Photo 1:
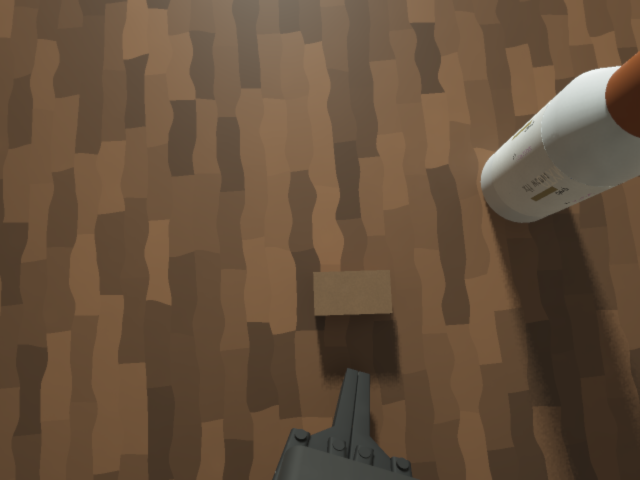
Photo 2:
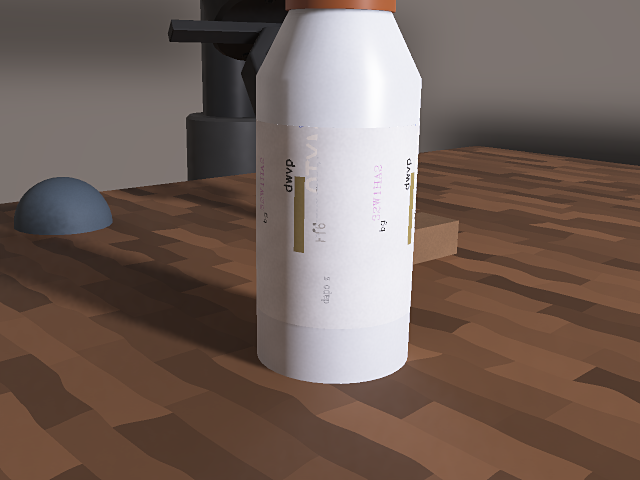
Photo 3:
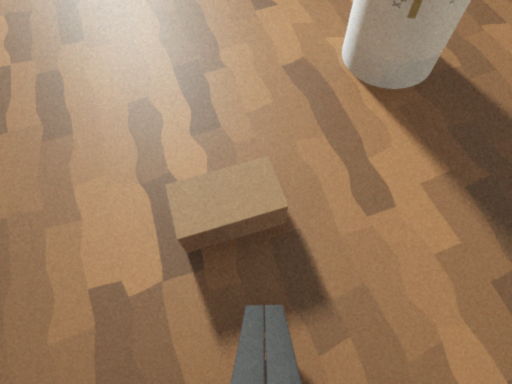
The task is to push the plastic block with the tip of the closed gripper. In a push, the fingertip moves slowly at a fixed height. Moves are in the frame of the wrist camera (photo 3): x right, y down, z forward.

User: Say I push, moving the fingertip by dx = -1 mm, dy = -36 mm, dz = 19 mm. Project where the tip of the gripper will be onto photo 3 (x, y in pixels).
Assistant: [259, 206]

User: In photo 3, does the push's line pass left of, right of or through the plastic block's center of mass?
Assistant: Right of it

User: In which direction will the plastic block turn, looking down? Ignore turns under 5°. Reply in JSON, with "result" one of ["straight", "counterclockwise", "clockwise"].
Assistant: {"result": "counterclockwise"}
